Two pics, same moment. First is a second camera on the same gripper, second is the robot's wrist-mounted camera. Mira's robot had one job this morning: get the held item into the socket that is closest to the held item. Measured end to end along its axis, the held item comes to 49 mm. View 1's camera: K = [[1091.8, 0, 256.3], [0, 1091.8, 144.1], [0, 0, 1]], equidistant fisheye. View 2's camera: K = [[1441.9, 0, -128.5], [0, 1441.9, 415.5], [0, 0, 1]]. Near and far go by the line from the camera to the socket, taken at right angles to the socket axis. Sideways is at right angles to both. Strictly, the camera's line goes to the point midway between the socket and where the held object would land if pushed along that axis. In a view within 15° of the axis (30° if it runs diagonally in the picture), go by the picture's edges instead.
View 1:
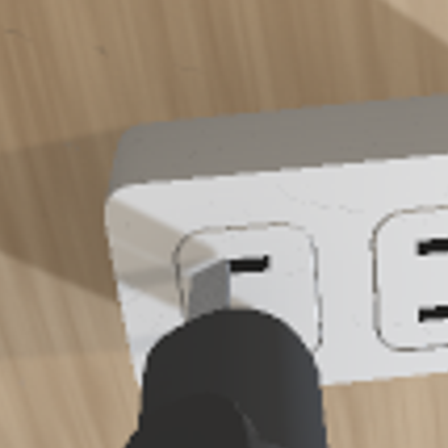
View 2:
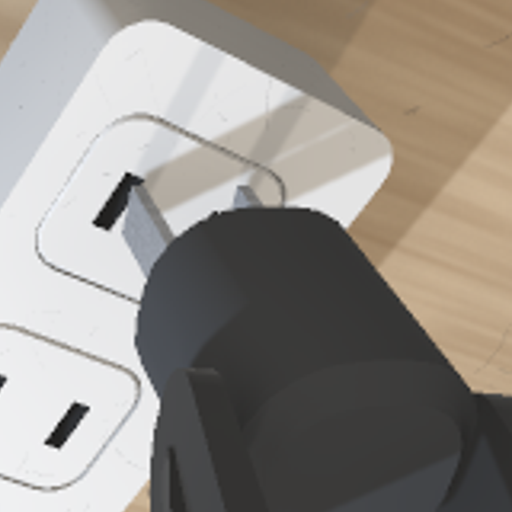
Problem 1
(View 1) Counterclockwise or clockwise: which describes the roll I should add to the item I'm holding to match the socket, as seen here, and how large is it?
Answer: Clockwise, 24°.
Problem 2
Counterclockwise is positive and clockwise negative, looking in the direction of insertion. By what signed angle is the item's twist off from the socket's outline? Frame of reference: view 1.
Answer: +24°
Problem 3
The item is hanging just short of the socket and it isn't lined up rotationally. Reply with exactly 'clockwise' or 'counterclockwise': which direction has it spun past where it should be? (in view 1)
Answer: counterclockwise
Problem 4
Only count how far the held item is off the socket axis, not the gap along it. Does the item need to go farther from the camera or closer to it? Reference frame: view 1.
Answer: Farther from the camera, by 0.8 mm.
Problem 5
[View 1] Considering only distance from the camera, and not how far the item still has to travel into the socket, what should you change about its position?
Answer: Move it farther from the camera
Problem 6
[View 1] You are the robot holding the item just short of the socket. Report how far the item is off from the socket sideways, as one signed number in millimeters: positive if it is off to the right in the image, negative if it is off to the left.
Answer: -2.9 mm
